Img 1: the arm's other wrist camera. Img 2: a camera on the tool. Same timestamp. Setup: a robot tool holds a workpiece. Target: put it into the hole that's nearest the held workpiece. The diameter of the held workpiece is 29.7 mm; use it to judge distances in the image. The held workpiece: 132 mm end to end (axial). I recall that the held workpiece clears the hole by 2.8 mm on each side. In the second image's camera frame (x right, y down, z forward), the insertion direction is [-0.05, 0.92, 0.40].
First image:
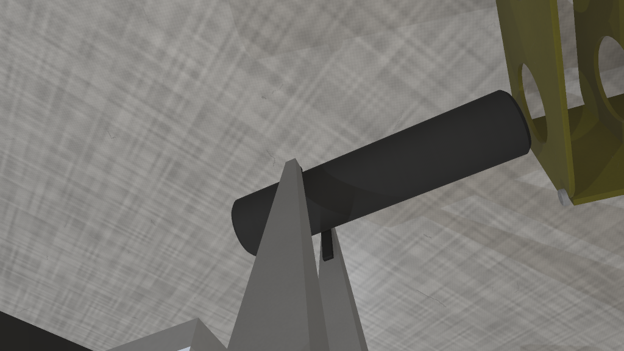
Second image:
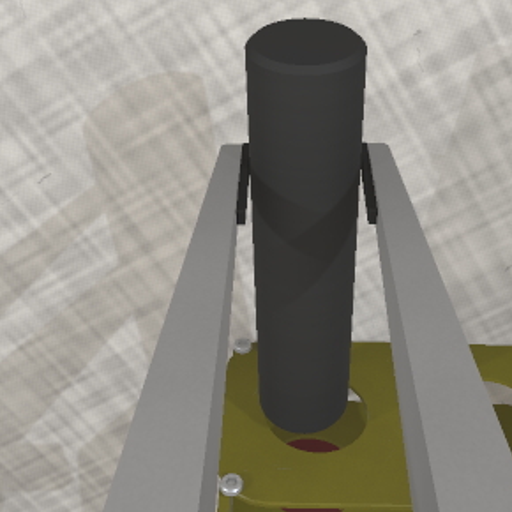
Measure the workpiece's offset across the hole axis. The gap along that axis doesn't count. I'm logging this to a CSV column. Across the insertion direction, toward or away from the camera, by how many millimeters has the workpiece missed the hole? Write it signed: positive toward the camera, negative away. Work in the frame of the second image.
2.1
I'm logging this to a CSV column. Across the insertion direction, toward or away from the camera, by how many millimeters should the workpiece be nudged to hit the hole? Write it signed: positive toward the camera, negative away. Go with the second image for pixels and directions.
-2.1
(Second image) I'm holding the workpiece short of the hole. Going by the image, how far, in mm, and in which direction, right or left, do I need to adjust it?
4.5 mm, right
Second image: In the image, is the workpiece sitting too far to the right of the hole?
No
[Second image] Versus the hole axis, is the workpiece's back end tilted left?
Yes
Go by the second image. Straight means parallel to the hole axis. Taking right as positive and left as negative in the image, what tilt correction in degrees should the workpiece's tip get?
-2°
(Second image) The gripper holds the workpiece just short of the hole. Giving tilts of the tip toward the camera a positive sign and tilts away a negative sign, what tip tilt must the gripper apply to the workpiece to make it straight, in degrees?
+8°
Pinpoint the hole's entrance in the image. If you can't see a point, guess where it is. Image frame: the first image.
(531, 103)
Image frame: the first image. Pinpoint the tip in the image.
(515, 120)
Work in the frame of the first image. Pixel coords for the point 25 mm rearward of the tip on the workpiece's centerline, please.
(458, 143)
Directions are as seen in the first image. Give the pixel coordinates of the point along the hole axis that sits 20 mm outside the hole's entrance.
(481, 118)
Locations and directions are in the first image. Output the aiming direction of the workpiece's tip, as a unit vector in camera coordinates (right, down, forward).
[0.90, -0.37, -0.21]
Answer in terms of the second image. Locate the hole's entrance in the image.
(316, 410)
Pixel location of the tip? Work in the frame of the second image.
(303, 397)
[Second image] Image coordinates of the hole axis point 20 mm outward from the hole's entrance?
(319, 364)
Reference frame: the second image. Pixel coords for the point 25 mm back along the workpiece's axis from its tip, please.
(304, 345)
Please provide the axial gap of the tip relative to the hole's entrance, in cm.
0.73 cm
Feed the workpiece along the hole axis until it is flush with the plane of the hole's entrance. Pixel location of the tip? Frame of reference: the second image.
(302, 414)
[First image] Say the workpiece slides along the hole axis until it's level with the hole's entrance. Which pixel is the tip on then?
(534, 115)
